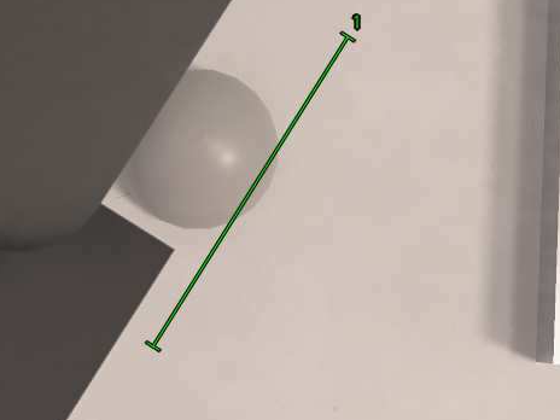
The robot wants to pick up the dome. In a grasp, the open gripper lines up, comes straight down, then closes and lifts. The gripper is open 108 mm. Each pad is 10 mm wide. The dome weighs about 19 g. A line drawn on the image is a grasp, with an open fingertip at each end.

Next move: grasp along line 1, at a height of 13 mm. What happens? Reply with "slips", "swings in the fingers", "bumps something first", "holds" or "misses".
slips
